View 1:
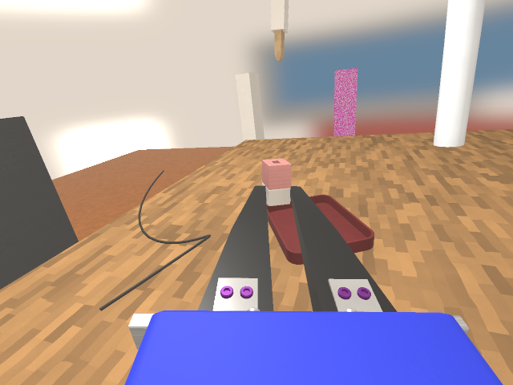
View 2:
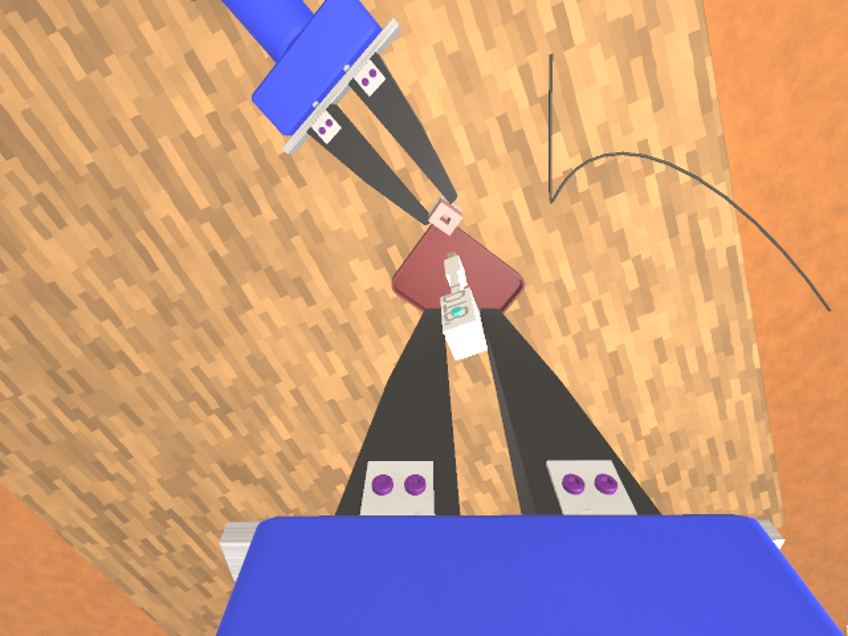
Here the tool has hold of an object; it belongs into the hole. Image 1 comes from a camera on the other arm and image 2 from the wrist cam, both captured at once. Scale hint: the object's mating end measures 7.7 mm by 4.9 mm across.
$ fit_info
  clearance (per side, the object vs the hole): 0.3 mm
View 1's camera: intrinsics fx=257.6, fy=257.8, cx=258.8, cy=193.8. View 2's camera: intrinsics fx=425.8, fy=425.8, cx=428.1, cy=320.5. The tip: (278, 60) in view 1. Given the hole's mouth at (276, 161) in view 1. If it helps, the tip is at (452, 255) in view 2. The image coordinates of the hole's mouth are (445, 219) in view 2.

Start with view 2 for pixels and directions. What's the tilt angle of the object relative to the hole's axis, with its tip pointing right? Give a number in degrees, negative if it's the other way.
-1
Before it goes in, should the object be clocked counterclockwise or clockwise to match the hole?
counterclockwise
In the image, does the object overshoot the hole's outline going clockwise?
Yes.
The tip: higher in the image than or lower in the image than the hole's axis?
Lower
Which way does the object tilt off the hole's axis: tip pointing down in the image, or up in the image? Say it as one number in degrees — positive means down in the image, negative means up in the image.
-2
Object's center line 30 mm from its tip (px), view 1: (279, 9)
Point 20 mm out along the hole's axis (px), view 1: (276, 135)
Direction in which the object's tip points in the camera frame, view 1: [0.00, 0.95, 0.32]
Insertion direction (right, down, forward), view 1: [0.02, 0.93, 0.36]
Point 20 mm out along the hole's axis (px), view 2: (446, 226)
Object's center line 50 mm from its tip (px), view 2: (457, 289)
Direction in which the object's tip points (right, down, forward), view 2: [-0.01, -0.49, 0.87]
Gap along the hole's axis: 69.2 mm
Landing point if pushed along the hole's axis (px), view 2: (448, 226)
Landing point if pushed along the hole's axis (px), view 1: (277, 160)
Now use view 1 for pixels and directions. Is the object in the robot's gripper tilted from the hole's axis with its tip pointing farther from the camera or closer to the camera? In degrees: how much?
Closer, 2°
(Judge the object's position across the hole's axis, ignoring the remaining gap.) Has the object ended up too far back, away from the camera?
Yes
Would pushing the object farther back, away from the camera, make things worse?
Yes
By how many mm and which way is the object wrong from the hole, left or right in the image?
1.4 mm right
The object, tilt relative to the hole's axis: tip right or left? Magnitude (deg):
Left, 1°
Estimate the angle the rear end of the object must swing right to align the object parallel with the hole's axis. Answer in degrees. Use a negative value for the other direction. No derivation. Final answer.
-1
